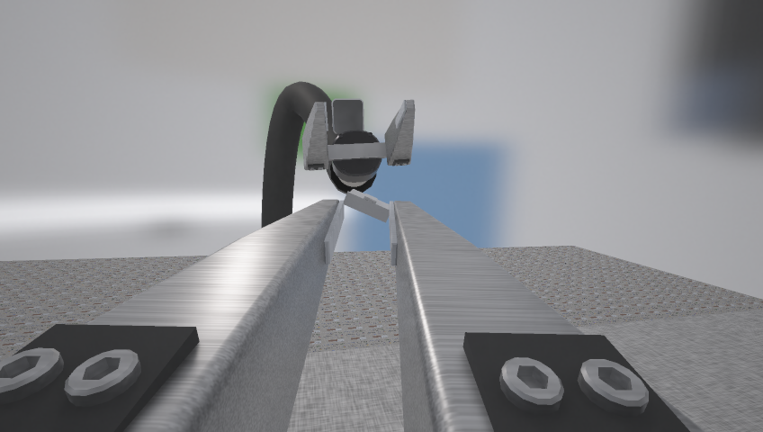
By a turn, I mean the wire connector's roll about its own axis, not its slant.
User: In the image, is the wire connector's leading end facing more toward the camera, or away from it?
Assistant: away
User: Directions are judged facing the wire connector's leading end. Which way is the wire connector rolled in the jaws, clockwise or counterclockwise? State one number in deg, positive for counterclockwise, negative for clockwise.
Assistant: 22
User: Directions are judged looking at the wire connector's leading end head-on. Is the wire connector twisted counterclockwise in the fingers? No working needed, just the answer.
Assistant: yes
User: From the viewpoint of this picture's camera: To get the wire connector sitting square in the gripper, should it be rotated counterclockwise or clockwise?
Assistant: counterclockwise
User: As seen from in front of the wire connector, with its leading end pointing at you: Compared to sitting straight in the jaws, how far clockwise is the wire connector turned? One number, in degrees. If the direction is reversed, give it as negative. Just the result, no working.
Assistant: -22
